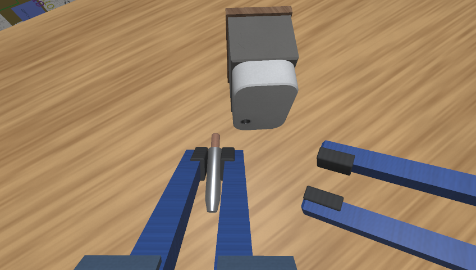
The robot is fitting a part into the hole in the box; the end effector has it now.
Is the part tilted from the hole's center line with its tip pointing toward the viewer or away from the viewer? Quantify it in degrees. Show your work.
If it were straight, the part would be seen about 67° from end-on
It's seen about 62° from end-on
Its rear end leans 67 - 62 = 5° toward the viewer, so its tip points away from the viewer
=> Away, 5 degrees
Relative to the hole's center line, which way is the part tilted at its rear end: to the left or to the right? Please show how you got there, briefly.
Tip at [215, 134]
30 mm back along its center line: [213, 178]
If it were straight, that would be at [217, 179]
The difference has a component of 3.5 px to the left
At about 1.66 px/mm, that's 3.5 / 1.66 = 2.1 mm
Its rear end leans asin(2.1 / 30) = 4° that way, so its tip points to the right
=> Left
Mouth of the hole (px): [245, 121]
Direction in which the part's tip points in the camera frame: [0.00, -0.89, 0.46]
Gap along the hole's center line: 8.0 mm
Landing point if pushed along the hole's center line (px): [215, 123]
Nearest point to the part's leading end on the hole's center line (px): [246, 132]
